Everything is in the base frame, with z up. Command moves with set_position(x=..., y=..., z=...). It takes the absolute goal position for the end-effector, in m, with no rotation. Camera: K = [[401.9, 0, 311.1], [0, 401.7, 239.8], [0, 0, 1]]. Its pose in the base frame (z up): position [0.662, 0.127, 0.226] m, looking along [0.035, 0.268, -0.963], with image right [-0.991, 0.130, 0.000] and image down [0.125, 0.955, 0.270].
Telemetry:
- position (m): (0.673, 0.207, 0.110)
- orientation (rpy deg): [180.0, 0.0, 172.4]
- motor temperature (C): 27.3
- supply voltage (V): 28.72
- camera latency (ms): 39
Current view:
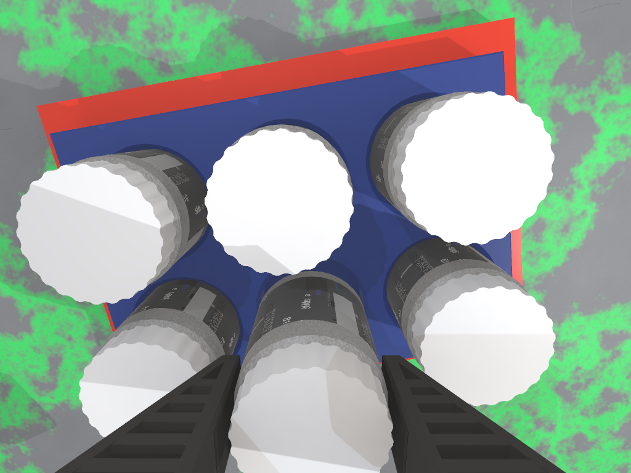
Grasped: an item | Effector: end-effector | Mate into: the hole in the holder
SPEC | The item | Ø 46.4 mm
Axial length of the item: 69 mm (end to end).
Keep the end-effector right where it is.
set_position(x=0.673, y=0.207, z=0.110)
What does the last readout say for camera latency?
39 ms
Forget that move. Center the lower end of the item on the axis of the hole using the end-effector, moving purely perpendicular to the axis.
set_position(x=0.673, y=0.207, z=0.110)
